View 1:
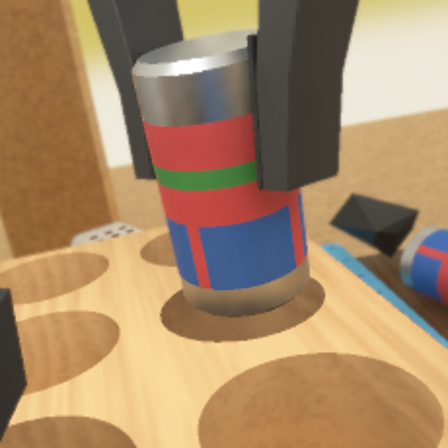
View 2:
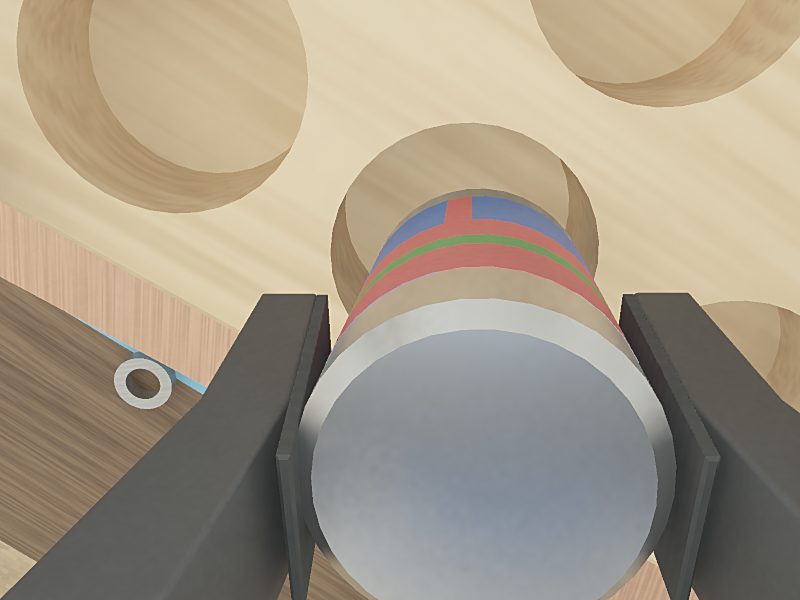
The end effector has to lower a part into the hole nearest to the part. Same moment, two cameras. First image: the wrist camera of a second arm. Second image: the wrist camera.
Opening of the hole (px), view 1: (241, 301)
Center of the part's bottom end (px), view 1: (246, 285)
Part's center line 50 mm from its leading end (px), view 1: (214, 98)
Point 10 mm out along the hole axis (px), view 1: (235, 266)
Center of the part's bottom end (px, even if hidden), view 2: (477, 290)
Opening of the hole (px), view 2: (463, 257)
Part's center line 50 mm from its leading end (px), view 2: (479, 431)
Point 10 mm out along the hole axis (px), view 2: (467, 280)
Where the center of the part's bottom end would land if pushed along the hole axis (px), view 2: (476, 286)
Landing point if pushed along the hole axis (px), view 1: (247, 292)
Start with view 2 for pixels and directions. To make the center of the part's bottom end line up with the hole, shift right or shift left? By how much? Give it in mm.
Left, 1 mm
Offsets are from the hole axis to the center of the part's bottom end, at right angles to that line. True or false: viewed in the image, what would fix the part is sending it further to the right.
False
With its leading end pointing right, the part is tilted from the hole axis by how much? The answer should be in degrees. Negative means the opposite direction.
3
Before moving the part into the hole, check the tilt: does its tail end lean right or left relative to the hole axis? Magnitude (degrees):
Left, 3 deg
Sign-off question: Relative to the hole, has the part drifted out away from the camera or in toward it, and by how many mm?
Out away from the camera, 5 mm
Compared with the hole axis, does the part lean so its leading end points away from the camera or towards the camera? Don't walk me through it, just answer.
Away
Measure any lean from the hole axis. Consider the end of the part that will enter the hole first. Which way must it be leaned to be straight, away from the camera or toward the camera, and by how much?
Toward the camera, 6°
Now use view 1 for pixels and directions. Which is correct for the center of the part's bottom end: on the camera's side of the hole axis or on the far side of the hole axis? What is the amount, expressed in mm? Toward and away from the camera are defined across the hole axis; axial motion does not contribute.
Far side, 5 mm
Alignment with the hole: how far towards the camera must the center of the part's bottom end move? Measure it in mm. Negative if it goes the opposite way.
5
